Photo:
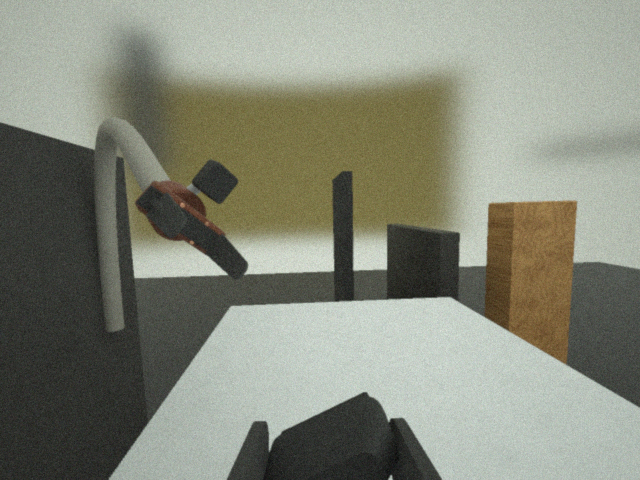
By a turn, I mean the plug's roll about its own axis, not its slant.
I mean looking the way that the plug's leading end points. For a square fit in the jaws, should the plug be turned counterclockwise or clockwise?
Clockwise

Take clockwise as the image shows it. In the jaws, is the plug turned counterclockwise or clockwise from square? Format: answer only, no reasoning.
Counterclockwise

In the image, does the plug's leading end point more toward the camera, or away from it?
Away

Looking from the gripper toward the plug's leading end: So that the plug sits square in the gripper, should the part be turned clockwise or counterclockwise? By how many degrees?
Clockwise, 25°
